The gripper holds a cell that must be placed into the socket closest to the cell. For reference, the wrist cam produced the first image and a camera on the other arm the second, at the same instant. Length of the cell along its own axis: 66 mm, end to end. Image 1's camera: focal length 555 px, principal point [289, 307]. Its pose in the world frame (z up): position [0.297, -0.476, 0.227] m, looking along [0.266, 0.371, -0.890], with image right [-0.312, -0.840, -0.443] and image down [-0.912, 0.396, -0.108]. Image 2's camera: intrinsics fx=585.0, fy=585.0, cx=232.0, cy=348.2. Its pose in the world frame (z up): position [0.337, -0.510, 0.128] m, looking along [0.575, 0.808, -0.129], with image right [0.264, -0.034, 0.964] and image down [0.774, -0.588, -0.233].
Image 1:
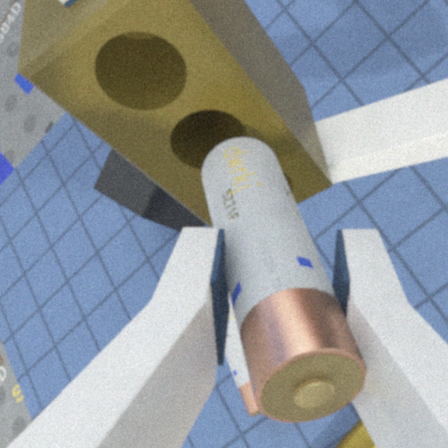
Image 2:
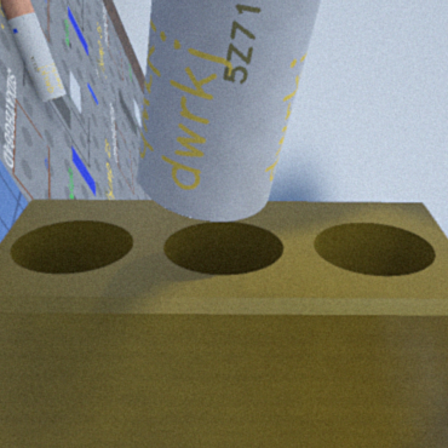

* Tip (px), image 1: [240, 172]
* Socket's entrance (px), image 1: [209, 141]
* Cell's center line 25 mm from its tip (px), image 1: [261, 236]
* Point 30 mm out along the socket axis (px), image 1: [223, 236]
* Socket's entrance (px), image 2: [223, 246]
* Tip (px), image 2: [203, 184]
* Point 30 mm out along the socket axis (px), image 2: [224, 33]
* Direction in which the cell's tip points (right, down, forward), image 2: [-0.19, 0.68, 0.71]
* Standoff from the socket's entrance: 12.0 mm
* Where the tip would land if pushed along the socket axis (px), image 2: [205, 262]
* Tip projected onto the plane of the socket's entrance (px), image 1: [233, 137]
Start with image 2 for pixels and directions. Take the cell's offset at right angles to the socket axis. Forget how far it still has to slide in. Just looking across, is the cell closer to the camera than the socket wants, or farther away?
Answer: closer
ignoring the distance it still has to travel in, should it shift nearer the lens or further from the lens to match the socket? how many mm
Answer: further from the lens, 5.4 mm
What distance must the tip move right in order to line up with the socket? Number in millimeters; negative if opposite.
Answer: 2.9
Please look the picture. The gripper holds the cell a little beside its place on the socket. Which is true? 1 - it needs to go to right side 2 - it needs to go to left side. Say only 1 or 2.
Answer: 1
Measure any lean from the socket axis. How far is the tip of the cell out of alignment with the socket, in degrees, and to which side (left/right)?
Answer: 10 degrees, left
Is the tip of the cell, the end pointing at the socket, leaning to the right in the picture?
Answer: No
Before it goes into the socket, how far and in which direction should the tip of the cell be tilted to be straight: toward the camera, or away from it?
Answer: 10° toward the camera
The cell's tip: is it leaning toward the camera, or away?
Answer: away
